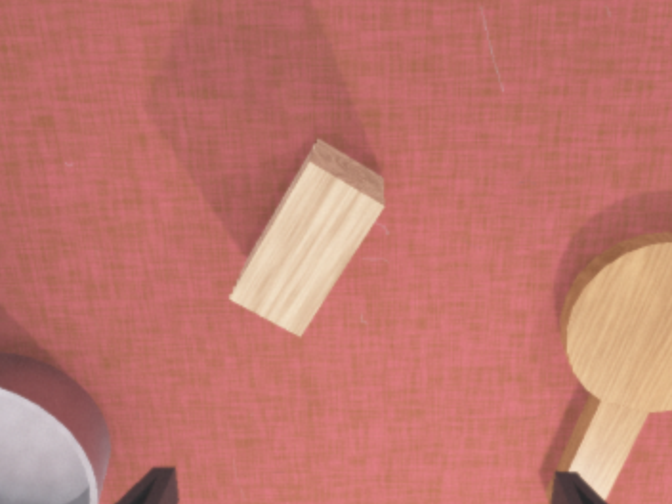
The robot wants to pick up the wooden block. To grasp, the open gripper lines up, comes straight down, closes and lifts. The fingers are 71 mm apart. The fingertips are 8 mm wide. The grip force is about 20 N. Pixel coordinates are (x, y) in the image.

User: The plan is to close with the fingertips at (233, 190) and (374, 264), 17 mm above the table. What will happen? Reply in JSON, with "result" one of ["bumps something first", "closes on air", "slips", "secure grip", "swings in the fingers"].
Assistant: {"result": "secure grip"}
